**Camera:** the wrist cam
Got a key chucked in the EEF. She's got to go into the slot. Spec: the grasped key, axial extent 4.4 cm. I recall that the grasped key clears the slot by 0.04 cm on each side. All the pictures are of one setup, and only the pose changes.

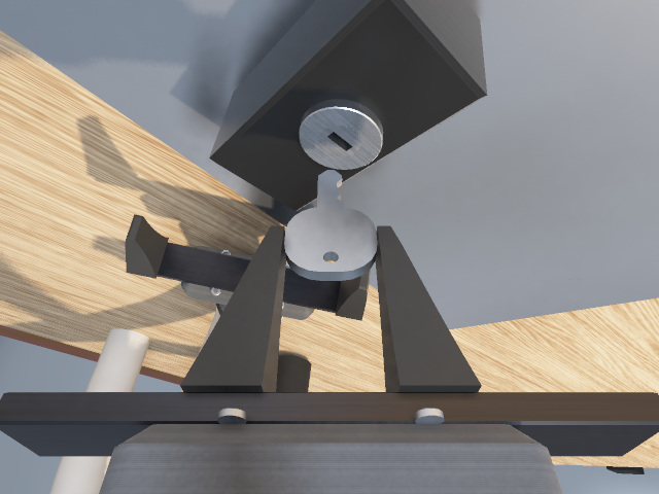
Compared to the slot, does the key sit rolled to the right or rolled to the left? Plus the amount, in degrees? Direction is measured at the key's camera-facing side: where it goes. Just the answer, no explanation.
Left, 43°
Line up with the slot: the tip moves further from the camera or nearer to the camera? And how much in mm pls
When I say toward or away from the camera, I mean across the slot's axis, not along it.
Nearer, 2.7 mm
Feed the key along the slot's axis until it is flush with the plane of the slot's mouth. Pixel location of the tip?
(335, 146)

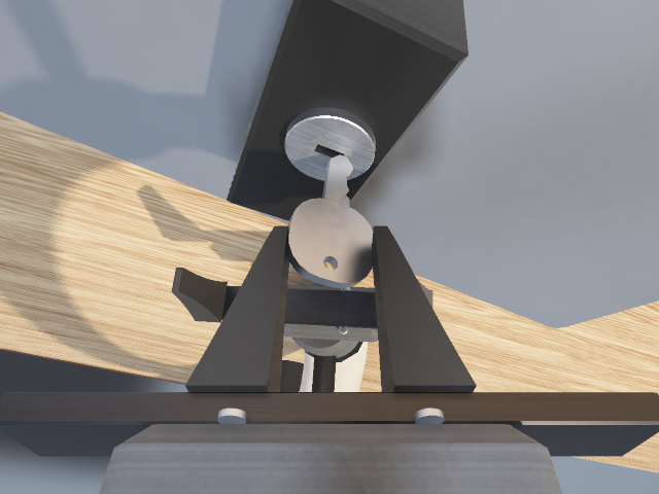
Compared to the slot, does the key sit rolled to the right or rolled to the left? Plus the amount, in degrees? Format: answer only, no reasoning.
0°
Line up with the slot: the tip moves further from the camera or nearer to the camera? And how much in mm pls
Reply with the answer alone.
Nearer, 1.5 mm
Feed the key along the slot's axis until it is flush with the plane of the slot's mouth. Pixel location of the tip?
(341, 157)

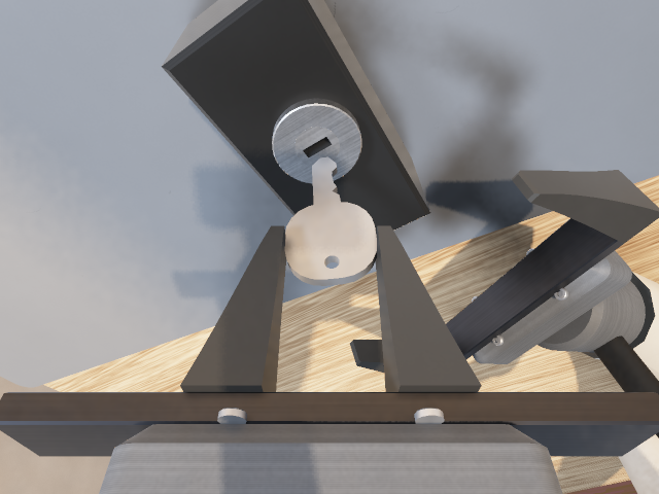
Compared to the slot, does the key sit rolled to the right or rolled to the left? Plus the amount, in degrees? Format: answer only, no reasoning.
Right, 26°
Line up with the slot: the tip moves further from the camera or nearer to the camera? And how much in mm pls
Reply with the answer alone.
Nearer, 3.4 mm
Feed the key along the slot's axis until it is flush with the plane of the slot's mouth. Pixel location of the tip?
(324, 156)

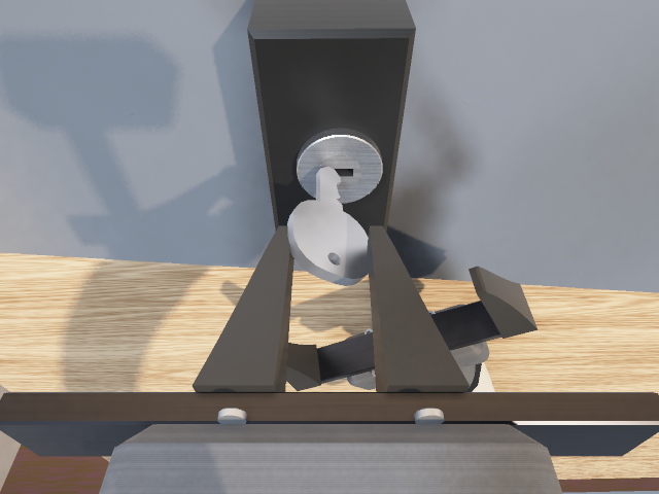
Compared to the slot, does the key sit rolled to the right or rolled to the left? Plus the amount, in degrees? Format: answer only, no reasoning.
Right, 31°
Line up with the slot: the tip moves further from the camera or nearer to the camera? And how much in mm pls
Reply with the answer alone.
Further, 1.6 mm
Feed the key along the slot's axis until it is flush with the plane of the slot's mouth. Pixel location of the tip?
(329, 169)
